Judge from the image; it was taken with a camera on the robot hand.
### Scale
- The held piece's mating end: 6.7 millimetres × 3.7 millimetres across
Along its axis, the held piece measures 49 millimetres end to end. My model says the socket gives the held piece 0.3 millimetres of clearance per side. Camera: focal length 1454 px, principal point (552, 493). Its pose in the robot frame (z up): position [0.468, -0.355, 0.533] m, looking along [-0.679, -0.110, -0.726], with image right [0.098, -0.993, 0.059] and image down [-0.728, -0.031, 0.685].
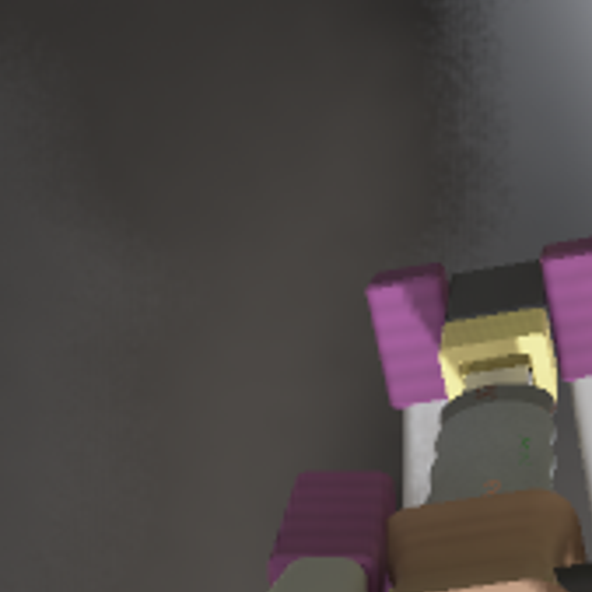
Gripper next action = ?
It's lined up and straight, so slide it straight in.

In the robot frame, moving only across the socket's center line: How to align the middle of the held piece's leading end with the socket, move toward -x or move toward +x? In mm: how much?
-x, 0.1 mm

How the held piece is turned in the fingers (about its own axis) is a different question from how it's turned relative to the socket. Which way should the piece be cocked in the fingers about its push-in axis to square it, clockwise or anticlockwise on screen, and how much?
clockwise, 10°

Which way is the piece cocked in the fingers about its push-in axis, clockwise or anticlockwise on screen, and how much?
anticlockwise, 10°

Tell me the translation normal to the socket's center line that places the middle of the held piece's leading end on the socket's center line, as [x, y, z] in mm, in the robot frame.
[-0.1, 0.2, 0.0]

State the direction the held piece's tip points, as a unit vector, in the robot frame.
[-0.25, -0.09, -0.96]

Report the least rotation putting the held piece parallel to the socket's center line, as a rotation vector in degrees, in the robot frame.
[0, -1, 0]
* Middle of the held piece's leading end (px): (500, 385)
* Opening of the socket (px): (498, 377)
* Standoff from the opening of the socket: 2.0 mm
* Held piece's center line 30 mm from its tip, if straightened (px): (488, 529)
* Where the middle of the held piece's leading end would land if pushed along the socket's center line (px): (500, 377)
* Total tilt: 1°
